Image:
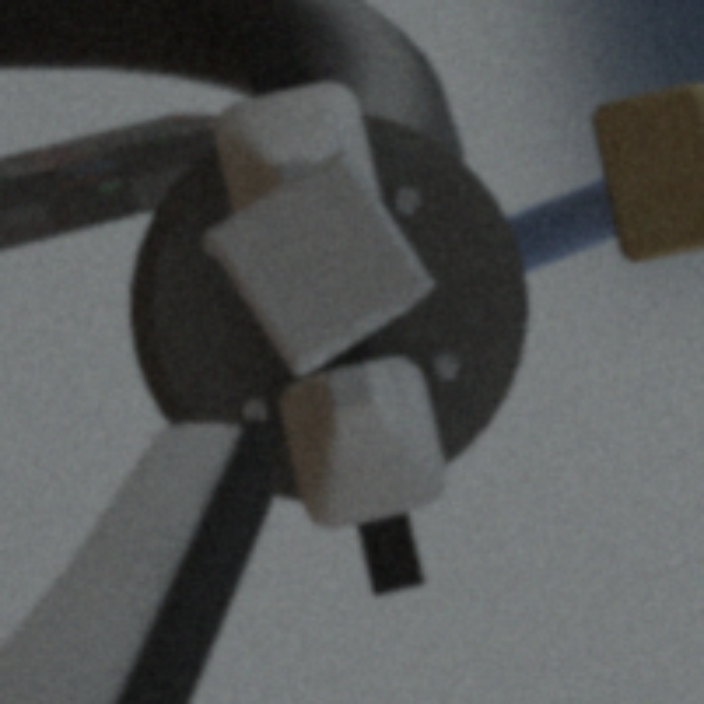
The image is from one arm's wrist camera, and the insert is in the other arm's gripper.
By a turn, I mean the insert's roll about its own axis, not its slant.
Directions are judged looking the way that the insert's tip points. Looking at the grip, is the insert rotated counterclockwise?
no

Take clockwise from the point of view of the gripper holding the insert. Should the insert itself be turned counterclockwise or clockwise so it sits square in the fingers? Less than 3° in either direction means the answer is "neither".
counterclockwise
